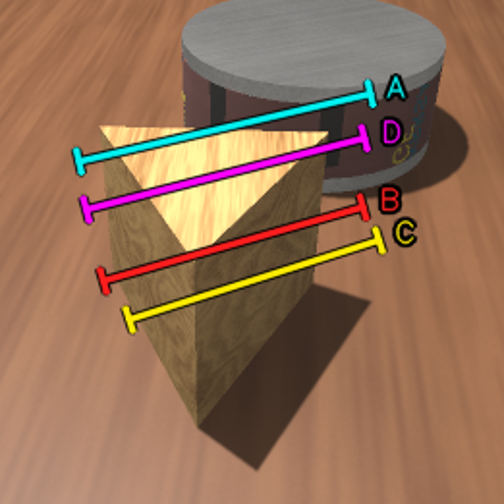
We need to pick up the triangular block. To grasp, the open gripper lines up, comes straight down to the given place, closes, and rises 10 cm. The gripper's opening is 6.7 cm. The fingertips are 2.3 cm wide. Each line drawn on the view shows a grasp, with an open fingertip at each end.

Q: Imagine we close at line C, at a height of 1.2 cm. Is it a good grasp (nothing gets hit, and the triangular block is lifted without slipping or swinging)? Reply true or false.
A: true
